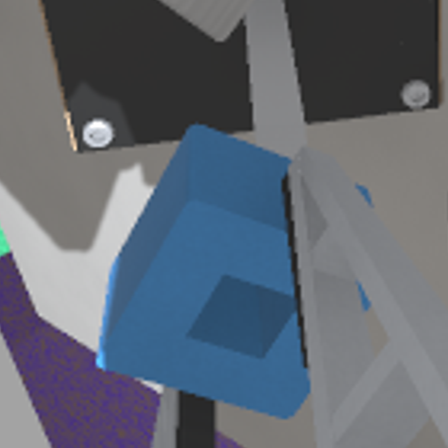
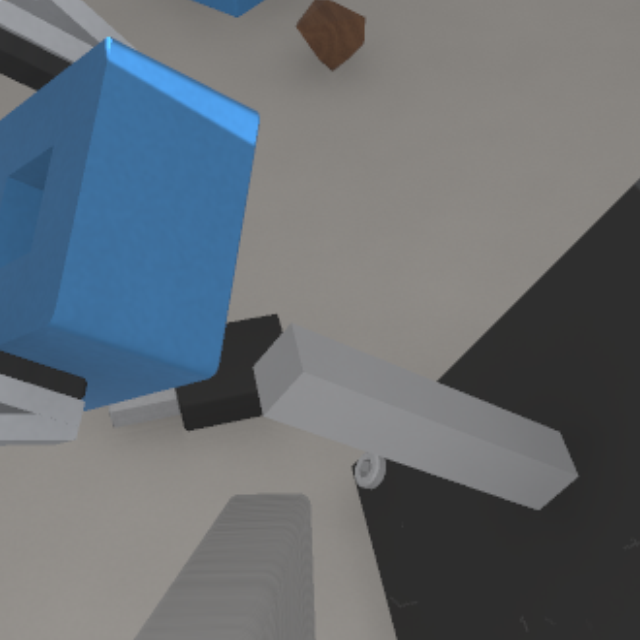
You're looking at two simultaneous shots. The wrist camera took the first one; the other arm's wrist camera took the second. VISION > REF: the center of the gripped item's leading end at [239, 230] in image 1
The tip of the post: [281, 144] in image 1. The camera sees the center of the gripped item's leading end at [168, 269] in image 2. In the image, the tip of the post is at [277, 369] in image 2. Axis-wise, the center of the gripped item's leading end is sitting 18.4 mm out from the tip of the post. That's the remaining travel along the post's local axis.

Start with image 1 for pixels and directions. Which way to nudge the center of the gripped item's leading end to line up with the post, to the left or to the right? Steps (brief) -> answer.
Leading end at [239, 230], post at [281, 144]
Gap along the axis ≈ 18.4 mm
Pushed straight on, it lands at [235, 149]
Its miss has a component of 46.0 px to the left
Scale that way ≈ 6.45 px/mm
Offset = 46.0 / 6.45 = 7.1 mm
Answer: right

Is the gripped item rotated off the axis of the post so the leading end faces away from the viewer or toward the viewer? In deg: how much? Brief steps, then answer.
Leading end at [239, 230]
10 mm back along its center line: [242, 283]
If it were straight, that would be at [242, 285]
The difference has a component of 2.2 px toward the viewer
At about 5.93 px/mm, that's 2.2 / 5.93 = 0.4 mm
Its rear end leans asin(0.4 / 10) = 2° that way, so its leading end points away from the viewer
Answer: away, 2 degrees

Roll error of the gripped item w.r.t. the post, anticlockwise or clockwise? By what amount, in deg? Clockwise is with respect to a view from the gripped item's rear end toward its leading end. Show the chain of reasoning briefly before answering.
Across its leading end, its midline runs from [148, 199] to [325, 260]
Matched to the post, that would run from [140, 244] to [337, 217]
So it's rolled about 33° clockwise
Answer: clockwise, 33 degrees
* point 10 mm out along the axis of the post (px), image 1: [286, 185]
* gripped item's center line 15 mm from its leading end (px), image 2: [27, 215]
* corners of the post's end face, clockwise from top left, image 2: [291, 322], [303, 371], [263, 416], [252, 366]
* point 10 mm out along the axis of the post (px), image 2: [201, 340]
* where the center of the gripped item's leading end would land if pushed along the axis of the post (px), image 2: [314, 329]

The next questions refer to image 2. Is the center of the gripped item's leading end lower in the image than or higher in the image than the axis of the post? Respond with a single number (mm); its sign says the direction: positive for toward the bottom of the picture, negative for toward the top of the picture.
-5.7

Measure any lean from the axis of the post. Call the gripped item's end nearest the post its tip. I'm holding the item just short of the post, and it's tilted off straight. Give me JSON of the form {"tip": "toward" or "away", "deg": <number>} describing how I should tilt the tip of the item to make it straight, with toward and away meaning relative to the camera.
{"tip": "toward", "deg": 2}
